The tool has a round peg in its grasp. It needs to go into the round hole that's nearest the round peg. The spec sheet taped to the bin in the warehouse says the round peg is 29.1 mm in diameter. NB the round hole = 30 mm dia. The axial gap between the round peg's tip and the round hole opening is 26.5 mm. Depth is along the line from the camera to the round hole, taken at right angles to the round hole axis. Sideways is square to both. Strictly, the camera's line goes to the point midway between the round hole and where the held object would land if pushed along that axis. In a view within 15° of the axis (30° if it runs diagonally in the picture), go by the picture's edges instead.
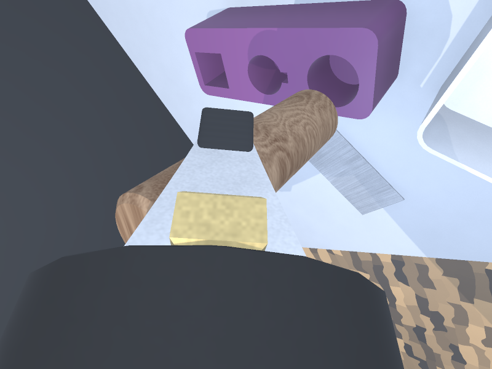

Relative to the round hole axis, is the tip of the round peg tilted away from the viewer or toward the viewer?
Away
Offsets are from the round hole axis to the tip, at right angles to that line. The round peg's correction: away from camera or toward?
Toward the camera.
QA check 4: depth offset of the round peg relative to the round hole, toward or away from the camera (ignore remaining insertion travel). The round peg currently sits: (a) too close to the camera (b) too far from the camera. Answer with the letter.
b
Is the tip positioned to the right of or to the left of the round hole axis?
Right
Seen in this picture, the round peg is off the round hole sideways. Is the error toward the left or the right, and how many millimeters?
Toward the right, 4.7 mm
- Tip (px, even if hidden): [311, 117]
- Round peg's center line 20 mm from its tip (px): [294, 130]
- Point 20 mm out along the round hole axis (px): [315, 99]
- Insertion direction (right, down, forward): [0.58, -0.62, 0.53]
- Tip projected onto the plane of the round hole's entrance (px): [333, 93]
